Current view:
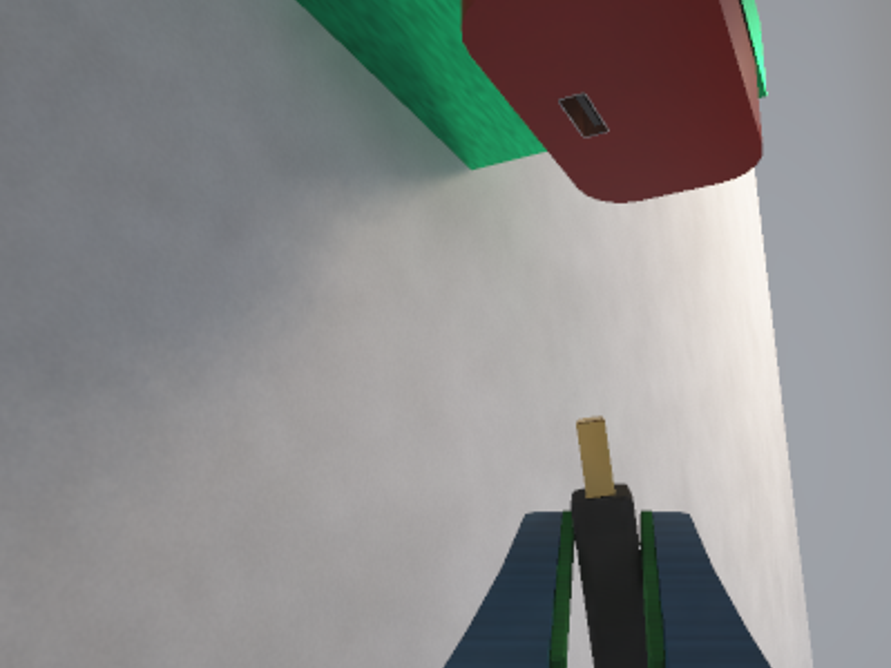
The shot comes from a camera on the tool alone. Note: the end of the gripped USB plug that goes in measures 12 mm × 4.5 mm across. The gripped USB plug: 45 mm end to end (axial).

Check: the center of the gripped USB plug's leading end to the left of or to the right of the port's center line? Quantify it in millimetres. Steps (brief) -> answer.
Leading end at [590, 419], port at [584, 116]
Gap along the axis ≈ 58.8 mm
Pushed straight in, it lands at [576, 90]
Its miss has a component of 7.1 px to the left
Scale that way ≈ 5.57 px/mm
Offset = 7.1 / 5.57 = 1.3 mm
So: 1.3 mm left
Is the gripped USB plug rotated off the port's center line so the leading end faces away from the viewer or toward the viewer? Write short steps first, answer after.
If it were straight, the gripped USB plug would be seen about 77° from end-on
It's seen about 93° from end-on
Its tail end leans 93 - 77 = 16° away from the viewer, so its leading end points toward the viewer
So: Toward
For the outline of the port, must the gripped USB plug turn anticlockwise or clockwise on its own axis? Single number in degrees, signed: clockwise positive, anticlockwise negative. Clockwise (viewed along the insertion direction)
-20
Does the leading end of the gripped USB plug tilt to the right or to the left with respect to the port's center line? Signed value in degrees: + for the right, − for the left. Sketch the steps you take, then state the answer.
Leading end at [590, 419]
30 mm back along its center line: [615, 600]
If it were straight, that would be at [598, 610]
The difference has a component of 18.3 px to the right
At about 6.31 px/mm, that's 18.3 / 6.31 = 2.9 mm
Its tail end leans asin(2.9 / 30) = 6° that way, so its leading end points to the left
So: -6
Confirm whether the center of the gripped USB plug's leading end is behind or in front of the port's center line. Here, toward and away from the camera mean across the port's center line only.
In front
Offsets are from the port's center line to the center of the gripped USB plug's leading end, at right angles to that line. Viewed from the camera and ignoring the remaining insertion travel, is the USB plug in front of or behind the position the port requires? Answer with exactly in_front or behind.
in_front
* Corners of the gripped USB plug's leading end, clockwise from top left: [576, 419], [603, 415], [604, 418], [575, 423]
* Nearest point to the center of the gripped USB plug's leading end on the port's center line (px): [598, 428]
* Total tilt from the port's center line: 16°
